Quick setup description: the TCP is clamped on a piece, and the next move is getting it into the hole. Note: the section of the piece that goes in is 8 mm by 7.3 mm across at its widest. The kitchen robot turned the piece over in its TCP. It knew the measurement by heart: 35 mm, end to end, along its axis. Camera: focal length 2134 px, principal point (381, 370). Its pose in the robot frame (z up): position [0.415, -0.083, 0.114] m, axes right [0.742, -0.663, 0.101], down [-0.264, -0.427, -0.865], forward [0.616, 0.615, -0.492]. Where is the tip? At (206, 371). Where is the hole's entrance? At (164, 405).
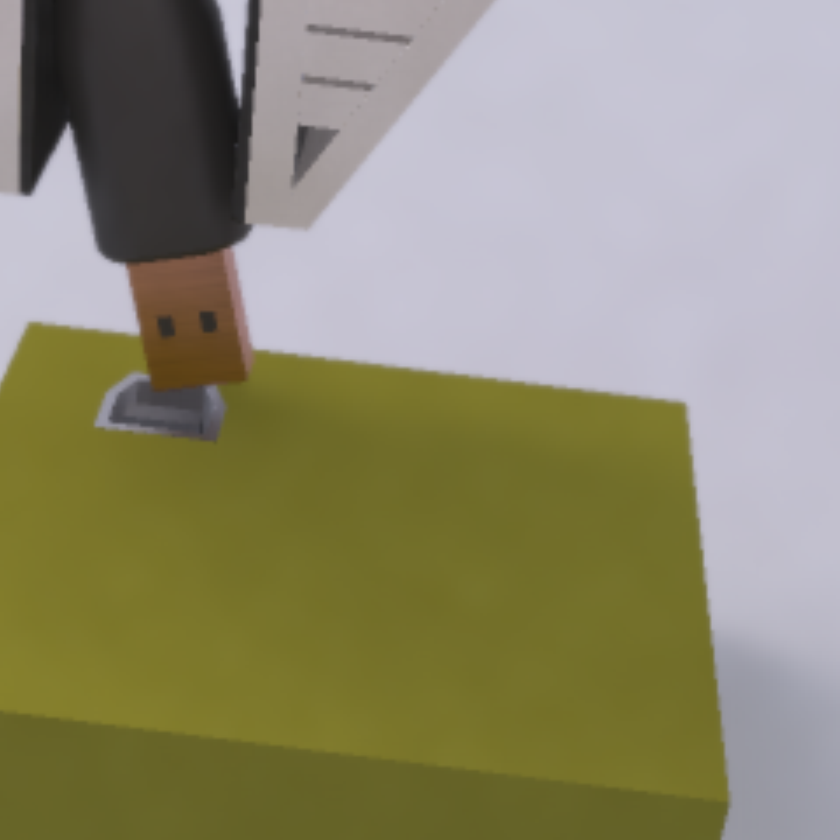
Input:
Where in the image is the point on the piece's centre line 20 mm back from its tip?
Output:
(161, 143)

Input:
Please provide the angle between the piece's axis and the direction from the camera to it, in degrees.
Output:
69.1

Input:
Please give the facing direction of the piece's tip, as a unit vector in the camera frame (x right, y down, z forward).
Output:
[0.15, 0.92, 0.37]

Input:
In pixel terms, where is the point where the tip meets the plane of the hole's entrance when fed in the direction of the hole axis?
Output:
(204, 399)

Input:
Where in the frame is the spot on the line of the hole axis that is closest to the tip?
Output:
(166, 377)

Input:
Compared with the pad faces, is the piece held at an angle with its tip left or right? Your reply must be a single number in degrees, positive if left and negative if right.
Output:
-15.1

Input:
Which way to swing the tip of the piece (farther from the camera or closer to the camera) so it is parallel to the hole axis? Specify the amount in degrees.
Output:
8.5° farther

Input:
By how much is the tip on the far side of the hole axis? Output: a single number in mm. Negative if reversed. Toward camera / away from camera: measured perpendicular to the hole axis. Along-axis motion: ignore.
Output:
1.4

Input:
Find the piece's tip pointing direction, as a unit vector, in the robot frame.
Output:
[0.10, -0.27, -0.96]

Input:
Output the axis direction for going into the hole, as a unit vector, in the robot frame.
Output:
[0.00, 0.00, -1.00]

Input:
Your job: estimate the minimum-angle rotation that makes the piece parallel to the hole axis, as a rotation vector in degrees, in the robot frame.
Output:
[15, 6, 0]

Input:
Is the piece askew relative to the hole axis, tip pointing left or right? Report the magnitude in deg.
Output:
14.2° right

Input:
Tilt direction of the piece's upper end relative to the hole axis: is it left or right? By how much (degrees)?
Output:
14.2° left

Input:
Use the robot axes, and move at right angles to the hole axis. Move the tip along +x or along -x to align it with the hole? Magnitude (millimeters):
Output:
3.5 mm -x
